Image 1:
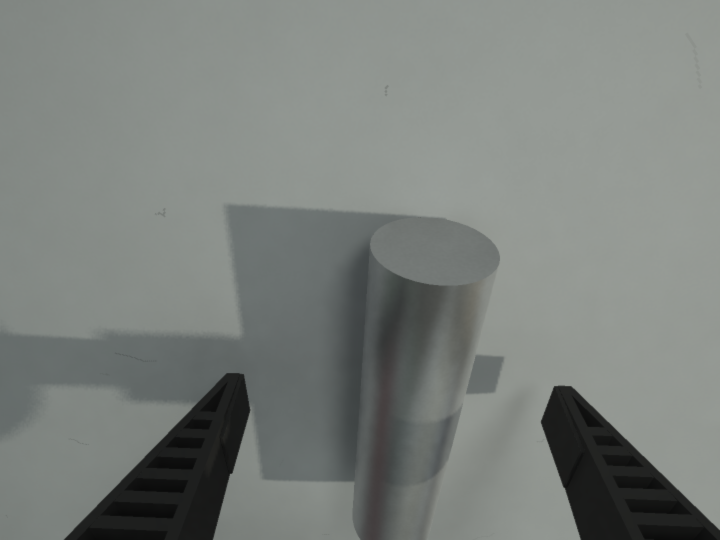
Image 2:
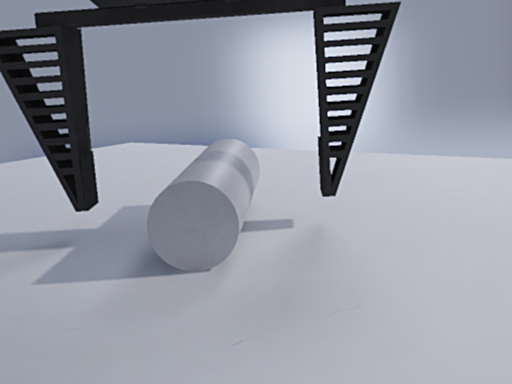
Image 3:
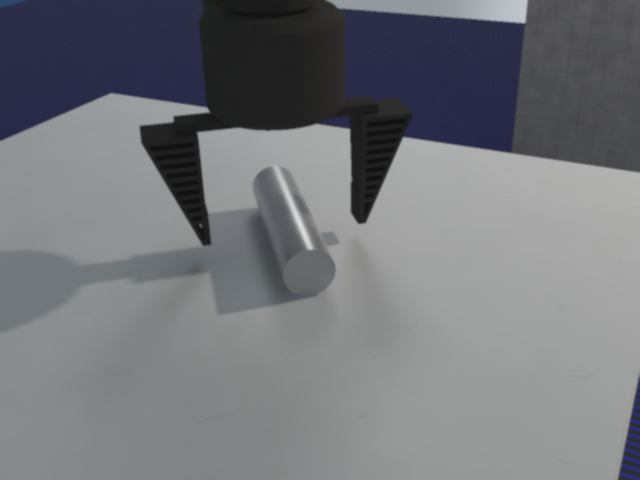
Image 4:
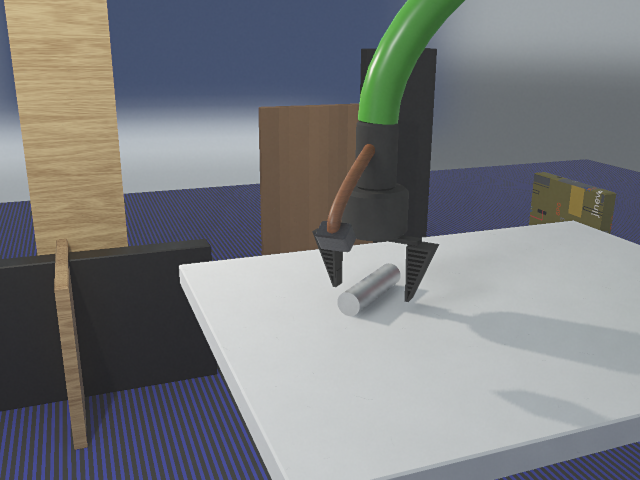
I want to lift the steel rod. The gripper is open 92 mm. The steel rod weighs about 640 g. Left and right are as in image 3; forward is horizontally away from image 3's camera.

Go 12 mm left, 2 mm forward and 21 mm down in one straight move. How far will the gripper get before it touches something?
About 13 mm
